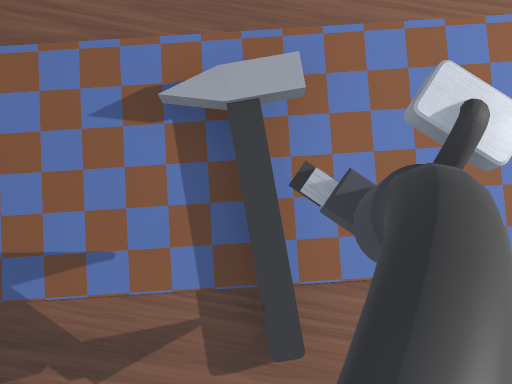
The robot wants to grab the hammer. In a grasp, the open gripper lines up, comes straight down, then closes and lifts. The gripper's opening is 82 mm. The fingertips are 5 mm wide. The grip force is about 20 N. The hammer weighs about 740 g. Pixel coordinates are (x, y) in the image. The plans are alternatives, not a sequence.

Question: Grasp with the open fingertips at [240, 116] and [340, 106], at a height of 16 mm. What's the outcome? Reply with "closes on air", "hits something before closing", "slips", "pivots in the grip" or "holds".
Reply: hits something before closing

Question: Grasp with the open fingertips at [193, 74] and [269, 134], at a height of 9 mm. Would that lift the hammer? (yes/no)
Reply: no
